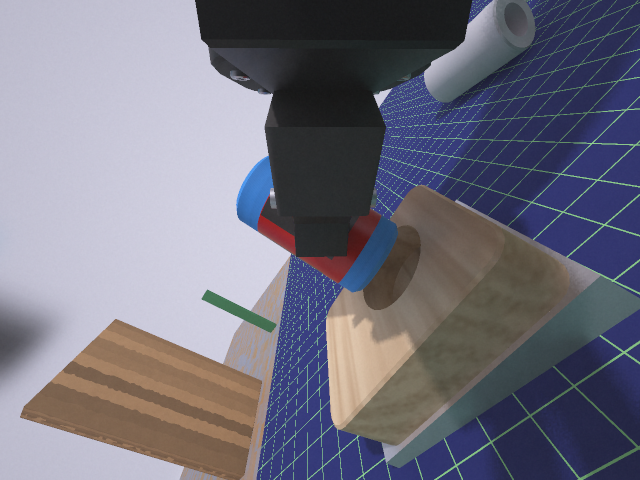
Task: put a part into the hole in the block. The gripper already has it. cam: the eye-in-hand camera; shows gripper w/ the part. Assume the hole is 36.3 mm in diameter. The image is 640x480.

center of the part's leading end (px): [377, 260]
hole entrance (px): [388, 266]
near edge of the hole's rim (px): [412, 277]
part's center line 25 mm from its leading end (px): [323, 226]
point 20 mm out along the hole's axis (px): [345, 245]
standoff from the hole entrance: 6.2 mm
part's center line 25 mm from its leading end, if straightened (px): [320, 233]
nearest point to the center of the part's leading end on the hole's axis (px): [375, 260]
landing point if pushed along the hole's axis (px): [390, 267]
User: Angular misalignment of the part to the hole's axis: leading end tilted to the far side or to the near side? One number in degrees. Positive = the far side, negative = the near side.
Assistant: -17
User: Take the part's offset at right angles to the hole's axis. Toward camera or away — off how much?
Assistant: 2.1 mm toward the camera.
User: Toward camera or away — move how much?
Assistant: 2.1 mm away from the camera.
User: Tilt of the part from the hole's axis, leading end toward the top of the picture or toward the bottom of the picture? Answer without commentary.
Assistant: down
